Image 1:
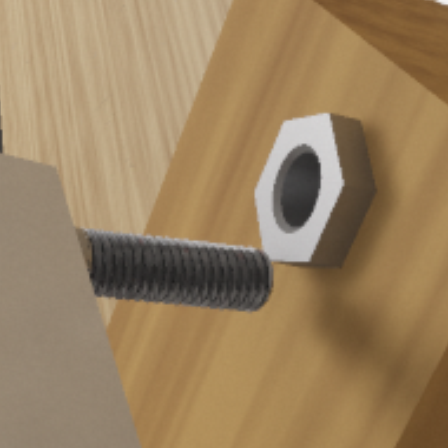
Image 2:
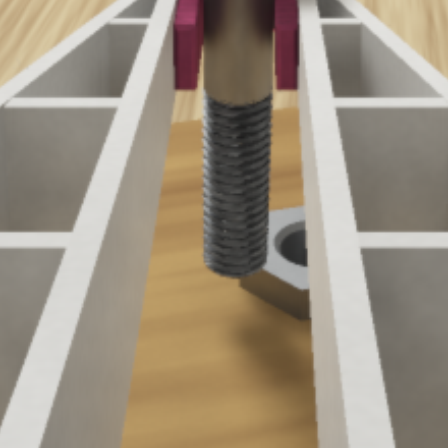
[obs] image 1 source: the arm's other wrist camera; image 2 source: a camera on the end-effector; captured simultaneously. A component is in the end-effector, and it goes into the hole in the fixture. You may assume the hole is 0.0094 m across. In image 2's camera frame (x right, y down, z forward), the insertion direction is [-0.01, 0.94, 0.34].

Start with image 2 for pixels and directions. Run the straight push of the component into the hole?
No. Swing the component's back end 6° to the far side, pivoting on its leading end. Shift the component 10 mm right and 7 mm to the far side. Then push it straight in.
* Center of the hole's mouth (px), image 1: (295,188)
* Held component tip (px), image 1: (256,280)
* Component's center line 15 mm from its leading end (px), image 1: (148,268)
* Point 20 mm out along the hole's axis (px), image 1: (145,157)
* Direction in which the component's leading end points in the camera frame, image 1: [0.93, 0.12, 0.36]
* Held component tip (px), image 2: (235,258)
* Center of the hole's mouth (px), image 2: (317,243)
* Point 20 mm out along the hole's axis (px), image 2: (321,99)
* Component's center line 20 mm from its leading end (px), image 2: (237,118)
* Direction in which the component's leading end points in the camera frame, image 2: [-0.02, 0.90, 0.44]
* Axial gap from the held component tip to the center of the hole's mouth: 2 mm
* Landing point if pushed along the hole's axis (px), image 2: (235,271)
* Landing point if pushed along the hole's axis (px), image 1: (269,282)
